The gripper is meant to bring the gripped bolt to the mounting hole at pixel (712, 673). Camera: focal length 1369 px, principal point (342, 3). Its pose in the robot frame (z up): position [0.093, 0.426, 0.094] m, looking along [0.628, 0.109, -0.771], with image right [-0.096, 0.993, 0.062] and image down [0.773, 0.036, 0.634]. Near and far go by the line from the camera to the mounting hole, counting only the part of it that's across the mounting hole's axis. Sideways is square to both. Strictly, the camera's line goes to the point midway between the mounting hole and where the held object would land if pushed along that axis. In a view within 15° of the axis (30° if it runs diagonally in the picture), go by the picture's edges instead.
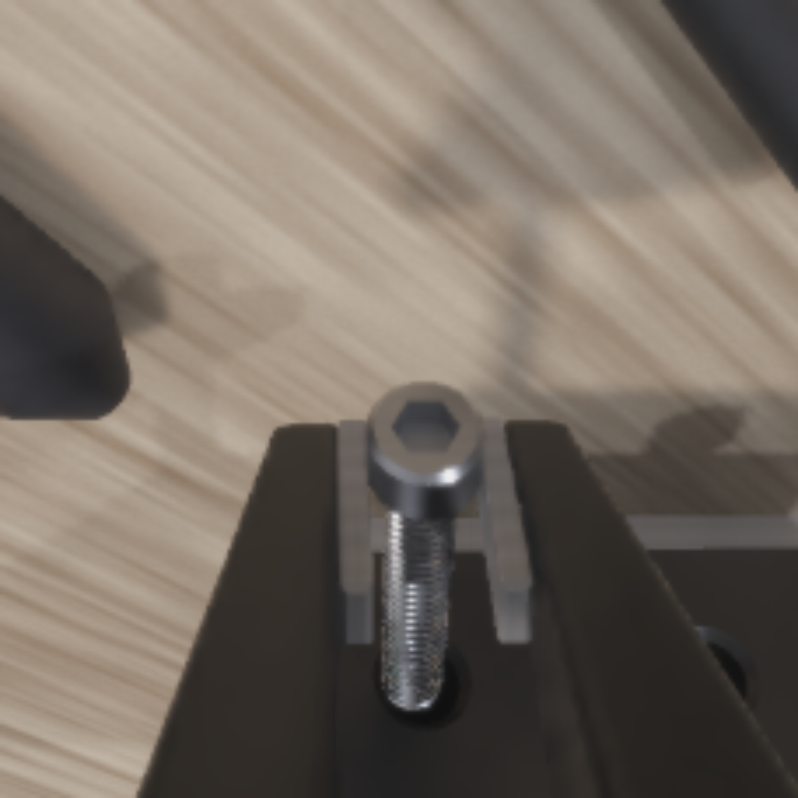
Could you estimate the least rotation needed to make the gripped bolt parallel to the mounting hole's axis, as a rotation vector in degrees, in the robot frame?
[0, 1, -6]
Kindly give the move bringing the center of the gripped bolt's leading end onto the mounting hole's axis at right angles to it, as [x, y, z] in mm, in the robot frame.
[0.0, 30.1, -0.3]
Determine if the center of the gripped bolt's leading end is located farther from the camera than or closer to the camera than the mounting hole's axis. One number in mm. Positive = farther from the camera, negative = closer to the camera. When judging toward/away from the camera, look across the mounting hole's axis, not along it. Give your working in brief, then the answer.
Tip at (411, 679), mounting hole at (712, 673)
Gap along the axis ≈ 0.4 mm
Pushed straight in, it lands at (411, 681)
Its miss has a component of 158.4 px closer to the camera
Scale that way ≈ 9.63 px/mm
Offset = 158.4 / 9.63 = 16.4 mm
=> -16.4
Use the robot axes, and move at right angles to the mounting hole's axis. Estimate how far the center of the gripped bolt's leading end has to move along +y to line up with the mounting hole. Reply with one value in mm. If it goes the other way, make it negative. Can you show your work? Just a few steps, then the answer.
Move right ≈ 25.3 mm, along [0.00, 0.84, 0.54]
Move farther from the camera ≈ 16.4 mm, along [0.00, 0.54, -0.84]
y: 25.3 × 0.84 + 16.4 × 0.54 = 30.1 mm
=> +30.1
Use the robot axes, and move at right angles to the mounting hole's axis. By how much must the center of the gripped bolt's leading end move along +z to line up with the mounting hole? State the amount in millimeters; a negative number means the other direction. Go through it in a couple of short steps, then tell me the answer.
Move right ≈ 25.3 mm, along [0.00, 0.84, 0.54]
Move farther from the camera ≈ 16.4 mm, along [0.00, 0.54, -0.84]
z: 25.3 × 0.54 + 16.4 × -0.84 = -0.1 mm
=> -0.1
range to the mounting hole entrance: 15.5 cm
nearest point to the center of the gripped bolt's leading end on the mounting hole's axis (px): (713, 671)
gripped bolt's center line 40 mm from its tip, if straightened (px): (477, 441)
